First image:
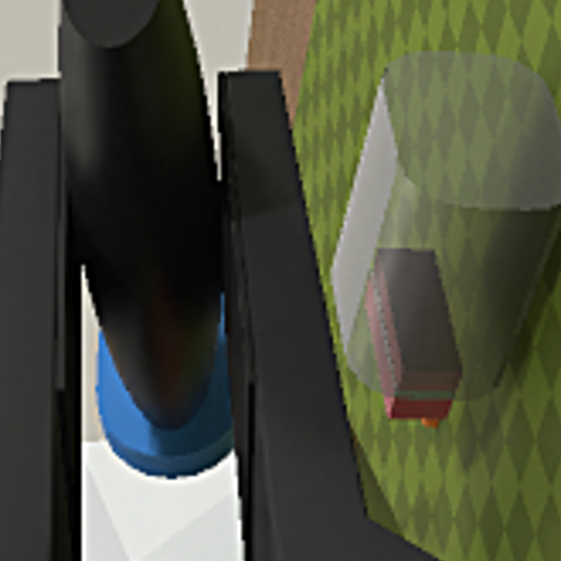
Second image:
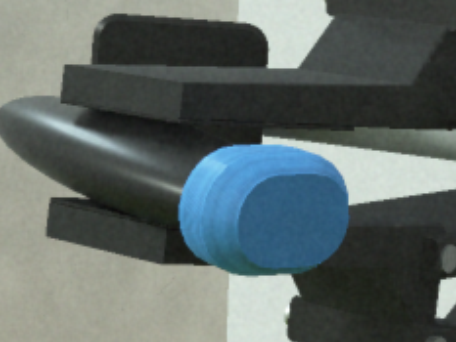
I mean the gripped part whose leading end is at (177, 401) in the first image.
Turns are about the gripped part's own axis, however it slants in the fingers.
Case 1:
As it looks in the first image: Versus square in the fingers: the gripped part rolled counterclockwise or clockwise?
Clockwise
